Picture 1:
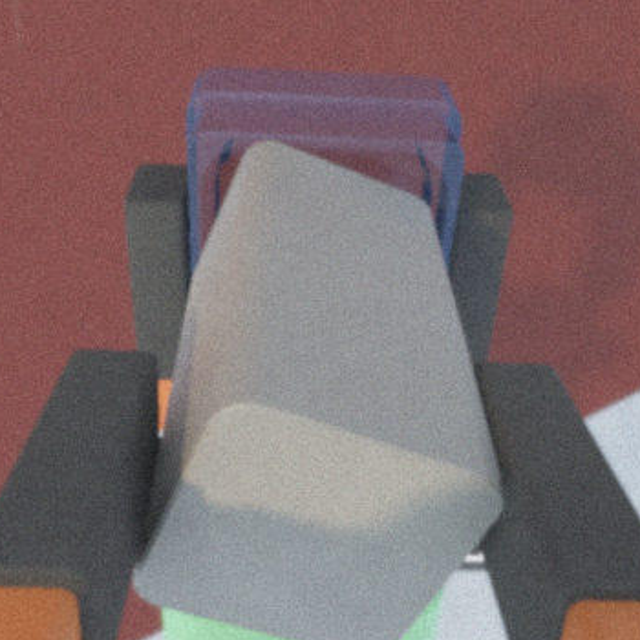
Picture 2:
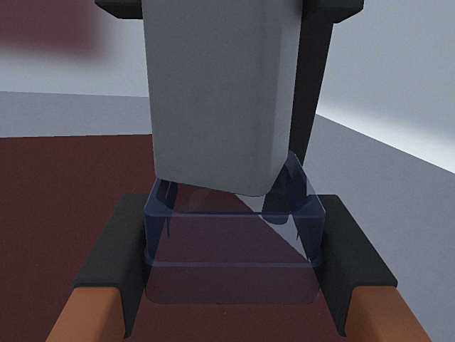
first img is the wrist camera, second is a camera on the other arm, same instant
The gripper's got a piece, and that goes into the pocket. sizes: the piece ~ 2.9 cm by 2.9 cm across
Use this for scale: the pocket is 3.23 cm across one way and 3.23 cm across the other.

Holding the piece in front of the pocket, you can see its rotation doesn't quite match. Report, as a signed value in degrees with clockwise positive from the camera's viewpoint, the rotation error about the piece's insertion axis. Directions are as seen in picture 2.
+21 degrees
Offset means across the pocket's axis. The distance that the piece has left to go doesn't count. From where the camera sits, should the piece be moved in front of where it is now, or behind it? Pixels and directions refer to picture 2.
in front
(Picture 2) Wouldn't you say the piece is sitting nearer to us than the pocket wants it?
No
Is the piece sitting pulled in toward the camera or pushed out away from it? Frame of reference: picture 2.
Pushed out away from the camera, 2 mm.
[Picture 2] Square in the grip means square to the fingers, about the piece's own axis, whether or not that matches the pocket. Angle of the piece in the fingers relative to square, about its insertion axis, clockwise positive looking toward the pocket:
+21°
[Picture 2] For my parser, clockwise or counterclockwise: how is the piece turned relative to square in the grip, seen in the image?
clockwise
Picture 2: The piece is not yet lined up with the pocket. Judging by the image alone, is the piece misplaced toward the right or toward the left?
Toward the left
